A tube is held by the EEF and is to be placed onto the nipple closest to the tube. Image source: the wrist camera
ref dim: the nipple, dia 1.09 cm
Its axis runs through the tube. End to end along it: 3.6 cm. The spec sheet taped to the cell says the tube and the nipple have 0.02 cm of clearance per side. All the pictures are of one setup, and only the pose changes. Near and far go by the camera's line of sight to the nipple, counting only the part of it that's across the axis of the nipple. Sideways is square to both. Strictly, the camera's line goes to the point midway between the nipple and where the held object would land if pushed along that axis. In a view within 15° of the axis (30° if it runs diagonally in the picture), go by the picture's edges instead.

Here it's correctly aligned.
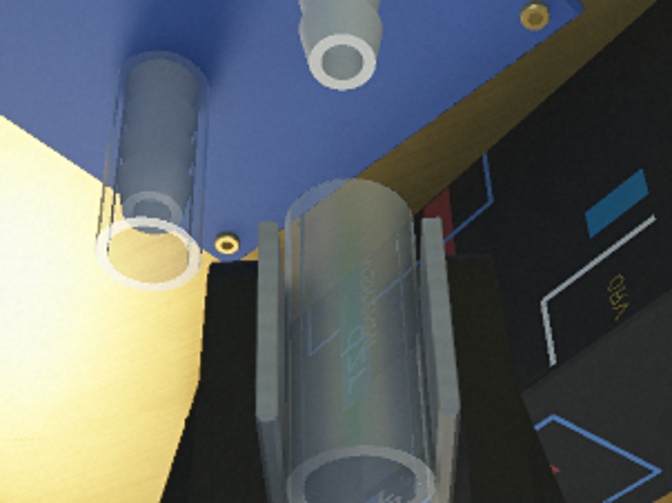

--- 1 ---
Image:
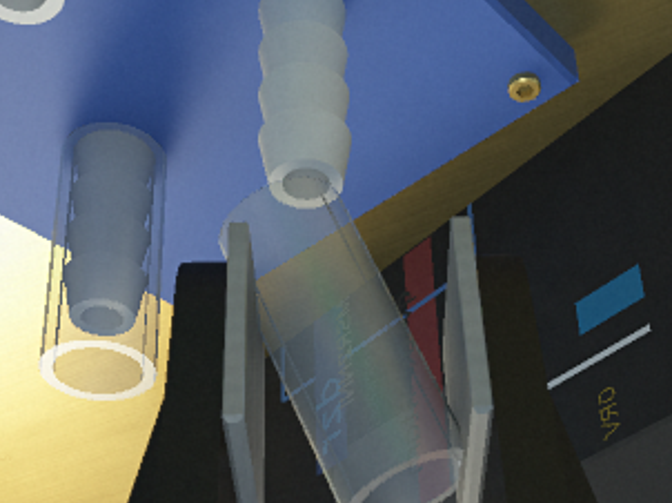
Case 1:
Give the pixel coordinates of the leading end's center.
(280, 221)

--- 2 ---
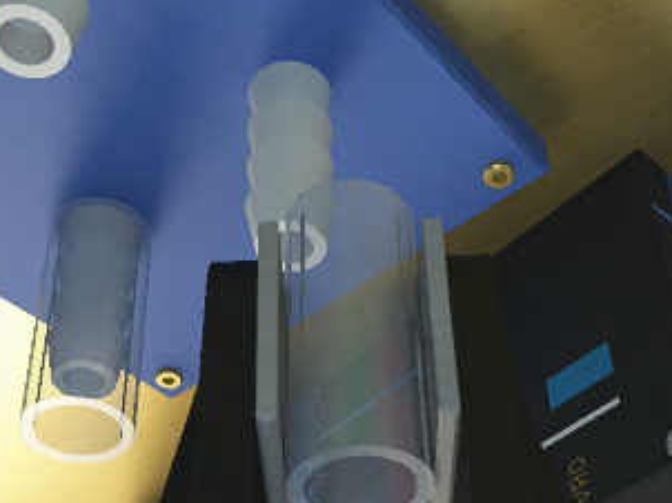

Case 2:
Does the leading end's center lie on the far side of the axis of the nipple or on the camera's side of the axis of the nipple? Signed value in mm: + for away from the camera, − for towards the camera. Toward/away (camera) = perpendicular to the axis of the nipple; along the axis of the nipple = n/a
-6.2

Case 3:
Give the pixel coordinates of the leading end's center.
(349, 225)

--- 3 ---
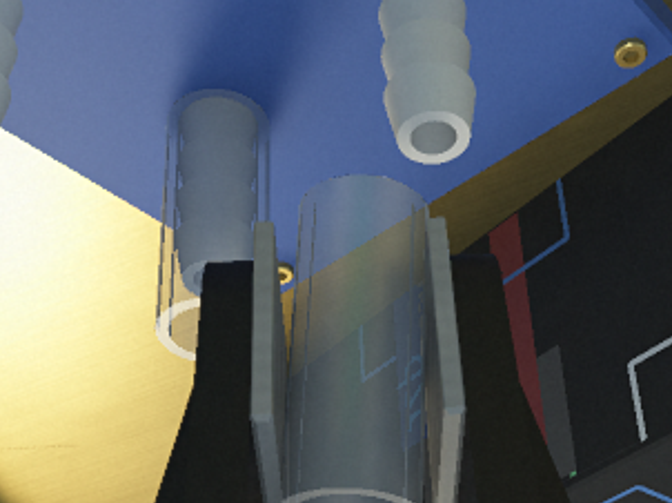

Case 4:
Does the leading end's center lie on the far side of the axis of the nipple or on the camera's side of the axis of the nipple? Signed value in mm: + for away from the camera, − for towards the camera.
1.4

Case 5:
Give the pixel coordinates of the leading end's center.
(364, 210)

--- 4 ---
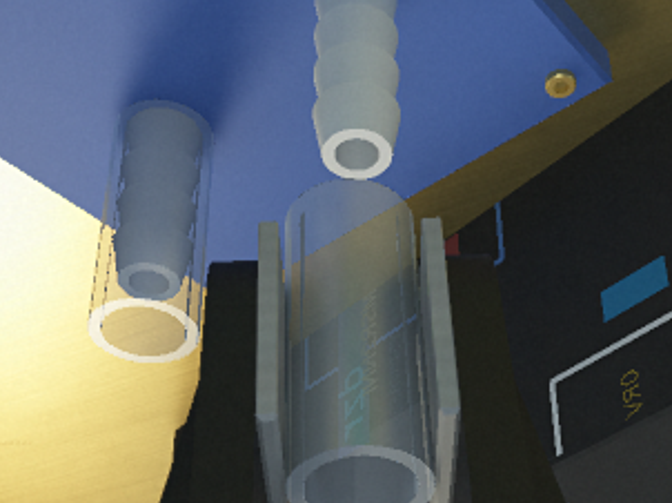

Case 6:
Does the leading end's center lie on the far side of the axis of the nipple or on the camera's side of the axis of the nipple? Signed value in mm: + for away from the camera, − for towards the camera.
-1.7

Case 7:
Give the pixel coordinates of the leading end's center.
(349, 225)

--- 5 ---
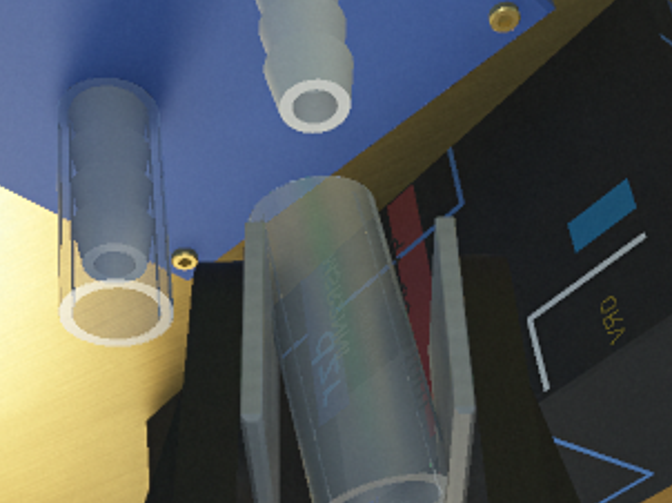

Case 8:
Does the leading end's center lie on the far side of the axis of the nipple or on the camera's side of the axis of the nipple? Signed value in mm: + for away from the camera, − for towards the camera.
0.3

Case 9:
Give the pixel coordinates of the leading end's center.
(311, 215)

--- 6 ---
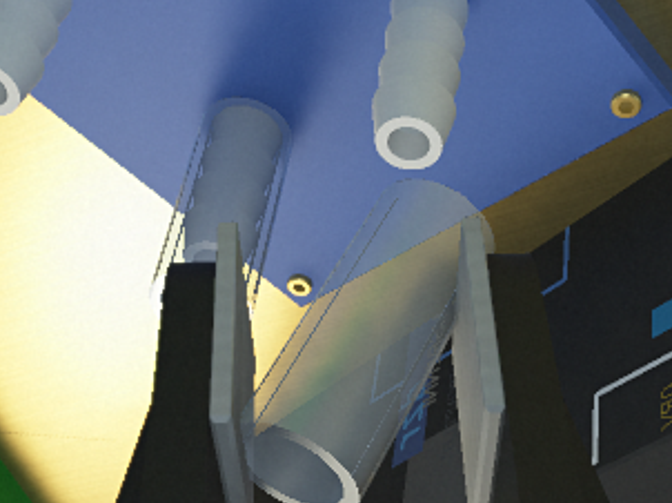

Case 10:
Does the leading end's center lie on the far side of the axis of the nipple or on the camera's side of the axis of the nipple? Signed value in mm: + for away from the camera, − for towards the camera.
-4.8

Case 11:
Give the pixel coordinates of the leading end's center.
(436, 228)

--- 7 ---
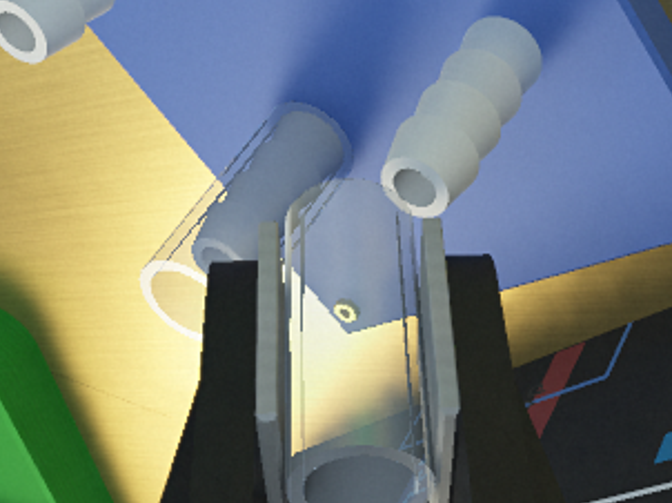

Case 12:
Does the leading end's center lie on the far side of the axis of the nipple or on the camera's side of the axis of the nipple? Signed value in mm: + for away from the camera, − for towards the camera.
3.5

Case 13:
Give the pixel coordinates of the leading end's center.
(349, 225)
